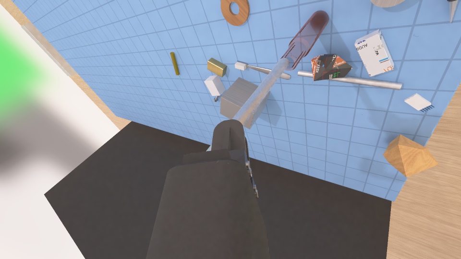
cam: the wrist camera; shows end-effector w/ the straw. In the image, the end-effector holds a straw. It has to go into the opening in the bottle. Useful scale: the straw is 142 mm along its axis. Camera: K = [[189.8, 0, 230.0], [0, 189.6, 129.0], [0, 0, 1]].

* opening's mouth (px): (288, 62)
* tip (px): (284, 62)
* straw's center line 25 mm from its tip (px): (274, 74)
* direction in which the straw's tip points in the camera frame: [0.53, -0.67, 0.52]
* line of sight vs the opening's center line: 34.2°
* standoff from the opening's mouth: 5.1 mm
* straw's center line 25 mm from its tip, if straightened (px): (274, 74)
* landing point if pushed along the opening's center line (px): (286, 60)
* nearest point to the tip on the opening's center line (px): (286, 65)

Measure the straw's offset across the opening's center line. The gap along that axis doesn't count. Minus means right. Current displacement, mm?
3.7 mm

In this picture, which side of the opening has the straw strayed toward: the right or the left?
It has strayed toward the left.
